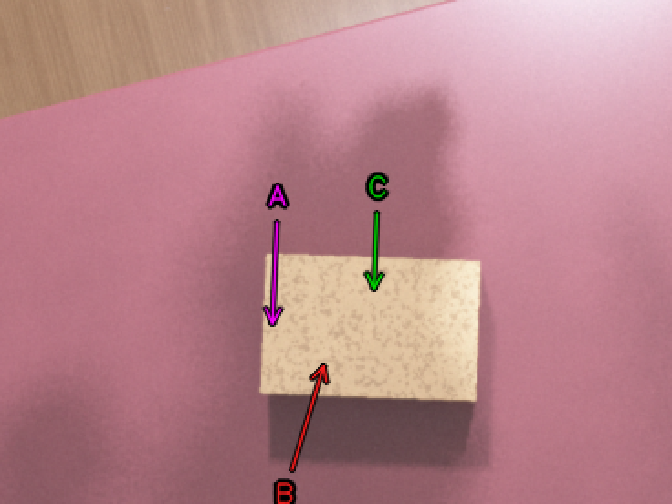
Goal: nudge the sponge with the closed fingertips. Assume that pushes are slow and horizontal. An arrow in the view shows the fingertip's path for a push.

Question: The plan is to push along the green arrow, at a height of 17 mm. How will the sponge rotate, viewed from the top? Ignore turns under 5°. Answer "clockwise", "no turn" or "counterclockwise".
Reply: no turn
